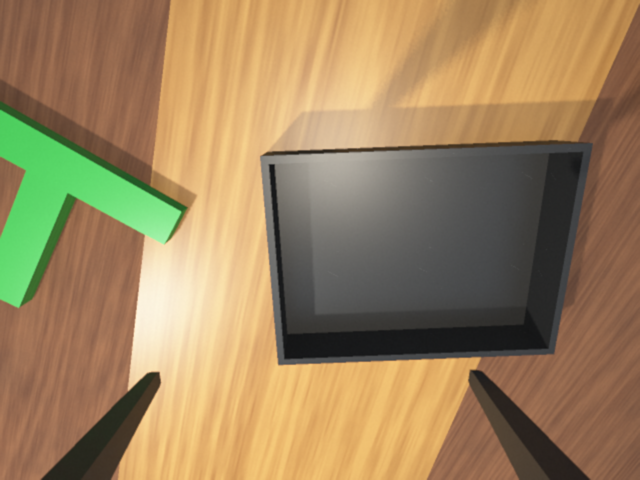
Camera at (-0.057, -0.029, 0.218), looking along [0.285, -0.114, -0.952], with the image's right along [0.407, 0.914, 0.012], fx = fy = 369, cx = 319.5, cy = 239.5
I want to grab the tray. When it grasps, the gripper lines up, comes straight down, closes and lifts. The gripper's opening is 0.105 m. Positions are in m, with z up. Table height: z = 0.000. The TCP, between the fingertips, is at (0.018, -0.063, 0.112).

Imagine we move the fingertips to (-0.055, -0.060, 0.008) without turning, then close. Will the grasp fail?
Yes.

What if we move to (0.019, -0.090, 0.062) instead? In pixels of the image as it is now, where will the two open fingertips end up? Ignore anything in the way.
(154, 328) and (373, 327)

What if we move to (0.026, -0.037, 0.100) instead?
(245, 346) and (528, 345)

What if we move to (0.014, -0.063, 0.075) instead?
(190, 313) and (432, 312)

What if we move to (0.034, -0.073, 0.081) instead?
(189, 365) and (428, 364)

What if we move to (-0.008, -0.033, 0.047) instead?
(241, 223) and (459, 223)

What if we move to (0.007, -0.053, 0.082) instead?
(197, 299) and (455, 298)

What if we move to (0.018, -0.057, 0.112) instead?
(175, 370) and (485, 369)

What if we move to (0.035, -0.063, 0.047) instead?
(227, 317) and (428, 317)
